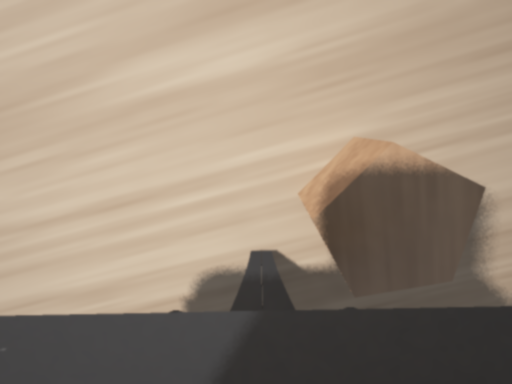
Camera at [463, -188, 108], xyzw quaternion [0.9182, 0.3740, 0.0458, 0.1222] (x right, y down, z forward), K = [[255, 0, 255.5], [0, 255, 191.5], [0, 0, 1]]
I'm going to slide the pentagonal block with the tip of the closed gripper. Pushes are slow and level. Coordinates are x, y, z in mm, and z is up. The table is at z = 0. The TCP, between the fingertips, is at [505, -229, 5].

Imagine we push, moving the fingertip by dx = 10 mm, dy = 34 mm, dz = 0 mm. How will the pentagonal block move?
It slides along with almost no turn.

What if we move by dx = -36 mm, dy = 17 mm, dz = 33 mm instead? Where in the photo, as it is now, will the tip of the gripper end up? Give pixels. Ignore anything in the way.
[216, 199]

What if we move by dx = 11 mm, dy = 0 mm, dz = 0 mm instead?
[278, 272]

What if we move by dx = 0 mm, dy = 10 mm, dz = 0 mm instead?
[276, 243]
